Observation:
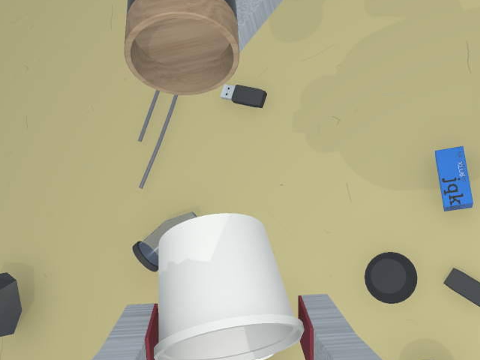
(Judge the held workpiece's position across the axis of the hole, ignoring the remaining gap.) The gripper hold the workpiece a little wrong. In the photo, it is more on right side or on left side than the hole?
Right side
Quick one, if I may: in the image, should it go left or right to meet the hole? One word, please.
left
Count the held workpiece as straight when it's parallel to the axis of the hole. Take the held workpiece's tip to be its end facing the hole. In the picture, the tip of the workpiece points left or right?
left
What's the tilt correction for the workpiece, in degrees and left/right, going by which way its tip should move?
6.8° right
